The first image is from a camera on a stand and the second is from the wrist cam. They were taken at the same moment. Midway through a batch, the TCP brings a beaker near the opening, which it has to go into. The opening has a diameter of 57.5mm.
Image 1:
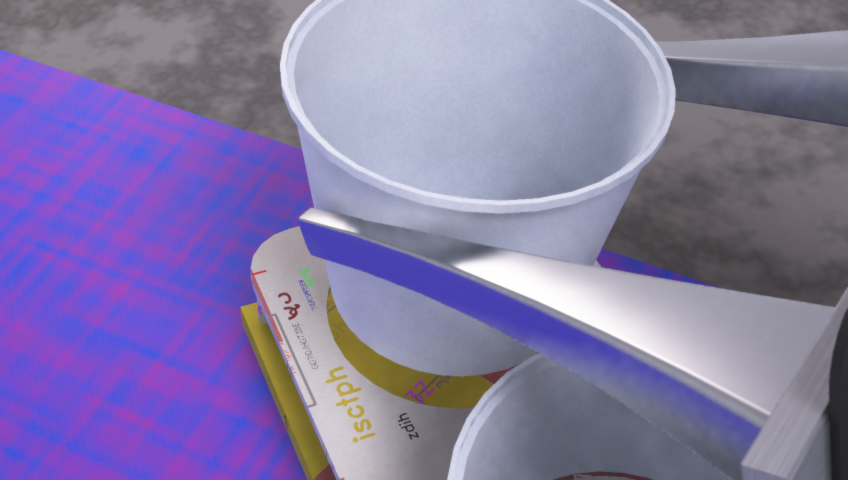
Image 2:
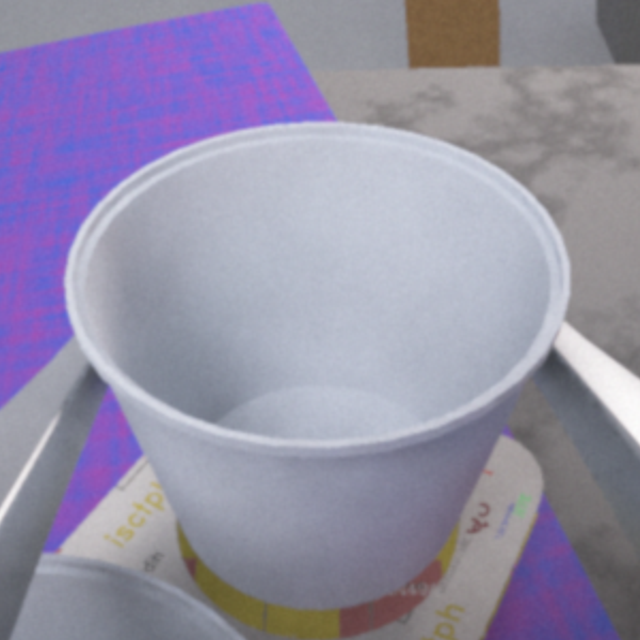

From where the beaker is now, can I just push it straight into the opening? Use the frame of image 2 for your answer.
Yes. It's lined up and straight, so guide it straight in.
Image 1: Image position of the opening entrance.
(450, 306)
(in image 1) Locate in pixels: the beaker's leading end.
(451, 278)
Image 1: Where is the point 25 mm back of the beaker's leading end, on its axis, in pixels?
(461, 200)
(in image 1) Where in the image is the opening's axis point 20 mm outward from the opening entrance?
(458, 247)
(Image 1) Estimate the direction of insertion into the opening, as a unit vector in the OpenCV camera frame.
[-0.06, 0.69, 0.72]
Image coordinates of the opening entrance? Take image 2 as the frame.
(317, 515)
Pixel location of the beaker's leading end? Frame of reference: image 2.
(318, 486)
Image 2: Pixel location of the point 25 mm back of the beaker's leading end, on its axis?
(318, 404)
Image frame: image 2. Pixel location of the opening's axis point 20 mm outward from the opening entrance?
(318, 456)
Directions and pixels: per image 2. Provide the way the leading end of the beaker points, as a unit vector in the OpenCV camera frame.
[0.05, 0.85, 0.52]
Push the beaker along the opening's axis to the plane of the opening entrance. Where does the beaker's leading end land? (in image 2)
(318, 512)
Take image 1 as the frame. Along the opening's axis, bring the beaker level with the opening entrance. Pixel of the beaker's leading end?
(447, 305)
